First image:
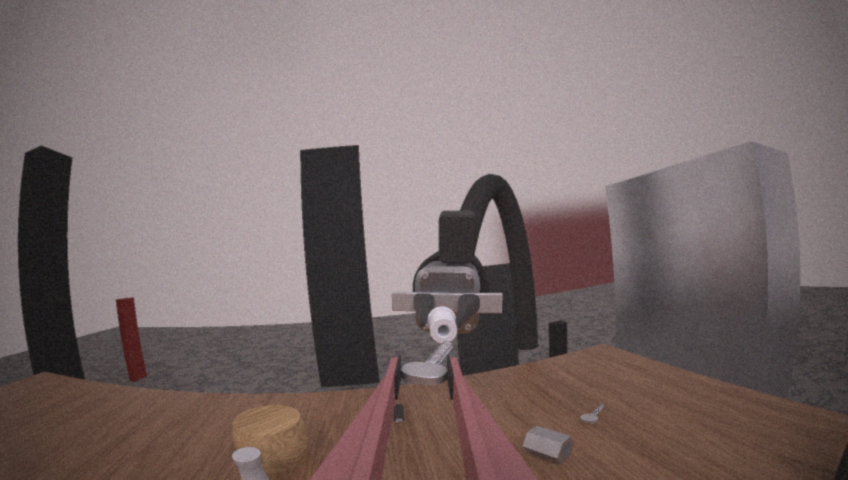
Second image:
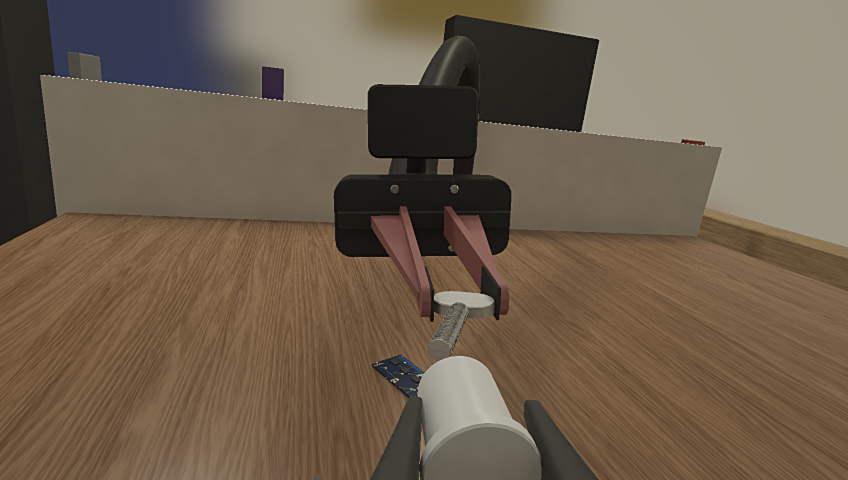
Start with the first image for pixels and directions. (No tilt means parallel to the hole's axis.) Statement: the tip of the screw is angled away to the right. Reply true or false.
true
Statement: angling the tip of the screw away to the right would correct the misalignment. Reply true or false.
false
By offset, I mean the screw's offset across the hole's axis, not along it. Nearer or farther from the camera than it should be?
farther
